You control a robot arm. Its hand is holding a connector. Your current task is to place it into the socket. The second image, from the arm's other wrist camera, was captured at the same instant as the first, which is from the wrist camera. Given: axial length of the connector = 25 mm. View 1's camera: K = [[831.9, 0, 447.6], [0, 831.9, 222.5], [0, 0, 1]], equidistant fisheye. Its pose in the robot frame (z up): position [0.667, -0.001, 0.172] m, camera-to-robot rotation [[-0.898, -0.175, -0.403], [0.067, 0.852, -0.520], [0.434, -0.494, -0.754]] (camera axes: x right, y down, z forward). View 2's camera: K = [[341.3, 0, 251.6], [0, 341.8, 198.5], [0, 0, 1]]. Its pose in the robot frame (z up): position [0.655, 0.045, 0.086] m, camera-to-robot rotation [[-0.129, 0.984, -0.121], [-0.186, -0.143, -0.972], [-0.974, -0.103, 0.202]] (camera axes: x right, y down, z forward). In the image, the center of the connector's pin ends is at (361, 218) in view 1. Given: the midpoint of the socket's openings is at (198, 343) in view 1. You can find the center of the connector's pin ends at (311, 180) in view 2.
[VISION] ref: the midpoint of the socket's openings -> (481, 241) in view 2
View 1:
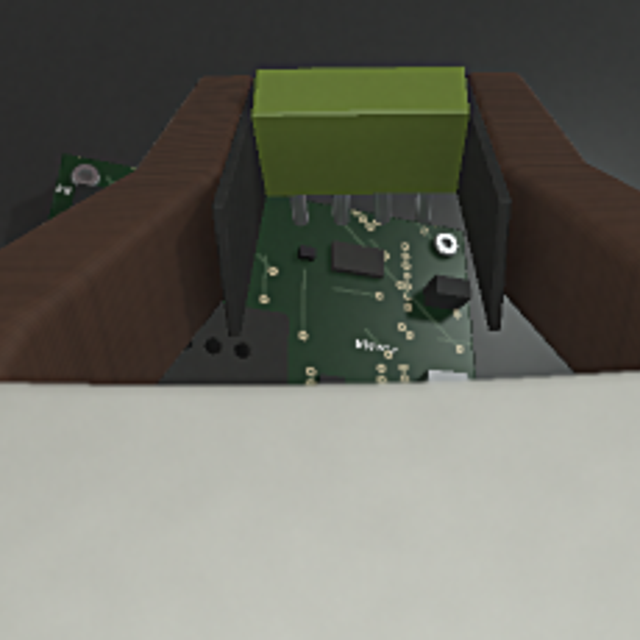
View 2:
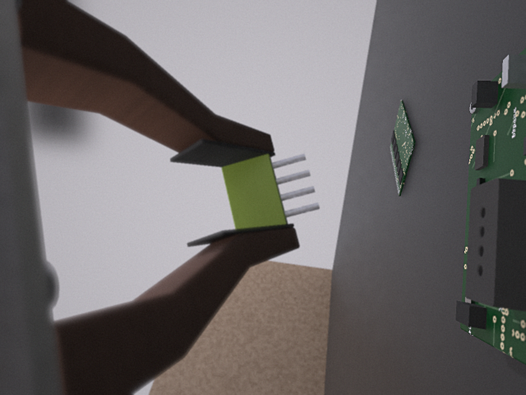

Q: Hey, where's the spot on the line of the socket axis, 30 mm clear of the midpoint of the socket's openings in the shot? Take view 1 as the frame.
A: (238, 260)

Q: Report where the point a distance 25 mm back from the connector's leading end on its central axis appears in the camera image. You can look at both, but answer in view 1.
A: (360, 89)

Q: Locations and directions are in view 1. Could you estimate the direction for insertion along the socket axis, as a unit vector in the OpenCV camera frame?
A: [-0.43, 0.49, 0.75]

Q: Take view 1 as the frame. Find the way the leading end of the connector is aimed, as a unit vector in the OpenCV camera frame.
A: [-0.08, 0.51, 0.86]

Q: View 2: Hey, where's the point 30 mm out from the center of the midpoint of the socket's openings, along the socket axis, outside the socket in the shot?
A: (362, 227)

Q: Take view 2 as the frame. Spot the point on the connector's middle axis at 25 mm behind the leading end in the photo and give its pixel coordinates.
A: (231, 202)

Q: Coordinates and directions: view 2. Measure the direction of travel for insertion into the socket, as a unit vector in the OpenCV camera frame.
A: [0.97, 0.10, -0.20]

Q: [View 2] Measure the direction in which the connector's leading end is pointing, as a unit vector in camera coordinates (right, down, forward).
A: [0.96, -0.26, -0.13]

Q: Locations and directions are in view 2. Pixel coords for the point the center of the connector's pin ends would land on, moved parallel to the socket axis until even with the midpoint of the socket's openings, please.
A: (482, 196)

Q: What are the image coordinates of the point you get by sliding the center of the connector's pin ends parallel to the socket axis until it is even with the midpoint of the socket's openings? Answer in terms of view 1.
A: (268, 351)

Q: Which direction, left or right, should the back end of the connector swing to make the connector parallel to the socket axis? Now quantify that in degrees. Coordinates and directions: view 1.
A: Right, 21.1 degrees

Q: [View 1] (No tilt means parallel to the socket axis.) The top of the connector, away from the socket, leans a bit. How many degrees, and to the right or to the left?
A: 21.1° to the left

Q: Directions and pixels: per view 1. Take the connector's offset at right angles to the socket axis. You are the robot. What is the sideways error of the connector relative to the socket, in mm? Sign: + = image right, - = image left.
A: +12 mm

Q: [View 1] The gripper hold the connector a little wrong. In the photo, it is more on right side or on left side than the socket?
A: Right side

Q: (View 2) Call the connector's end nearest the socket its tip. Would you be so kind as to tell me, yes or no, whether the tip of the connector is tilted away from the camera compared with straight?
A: Yes

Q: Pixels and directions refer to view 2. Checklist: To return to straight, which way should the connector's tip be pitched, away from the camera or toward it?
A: The tip should be pitched 4.2° toward the camera.
